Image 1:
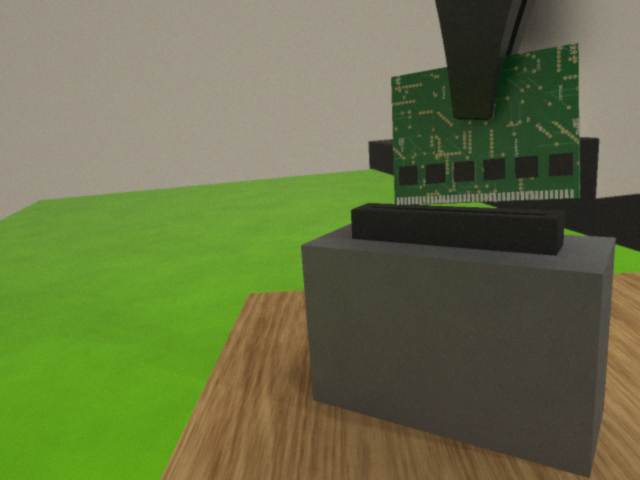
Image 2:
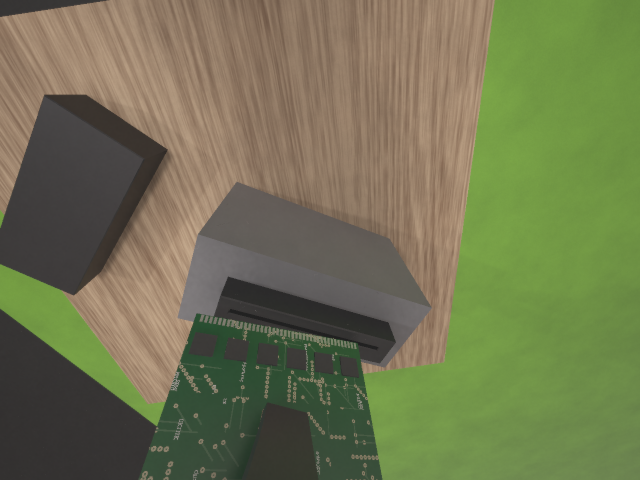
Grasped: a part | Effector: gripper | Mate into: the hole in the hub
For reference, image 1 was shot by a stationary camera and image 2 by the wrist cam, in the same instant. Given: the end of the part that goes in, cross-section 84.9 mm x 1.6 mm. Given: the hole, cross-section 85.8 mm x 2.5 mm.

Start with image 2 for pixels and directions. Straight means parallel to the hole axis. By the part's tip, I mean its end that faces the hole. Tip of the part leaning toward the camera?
Yes
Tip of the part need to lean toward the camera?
No
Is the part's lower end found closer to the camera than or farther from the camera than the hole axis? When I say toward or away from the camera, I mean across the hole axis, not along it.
closer
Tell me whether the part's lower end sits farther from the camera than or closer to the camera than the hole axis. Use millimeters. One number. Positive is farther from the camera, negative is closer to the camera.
-6
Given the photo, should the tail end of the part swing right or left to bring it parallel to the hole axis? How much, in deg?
left, 1 degree
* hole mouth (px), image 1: [450, 210]
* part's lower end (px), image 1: [478, 202]
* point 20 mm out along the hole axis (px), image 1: [449, 169]
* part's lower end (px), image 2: [284, 330]
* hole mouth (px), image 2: [308, 331]
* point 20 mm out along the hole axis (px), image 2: [309, 364]
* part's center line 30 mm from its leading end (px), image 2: [281, 393]
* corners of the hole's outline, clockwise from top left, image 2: [232, 310], [376, 347], [374, 350], [230, 313]
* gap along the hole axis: 5 mm
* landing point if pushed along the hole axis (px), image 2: [284, 323]
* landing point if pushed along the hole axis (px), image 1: [478, 212]
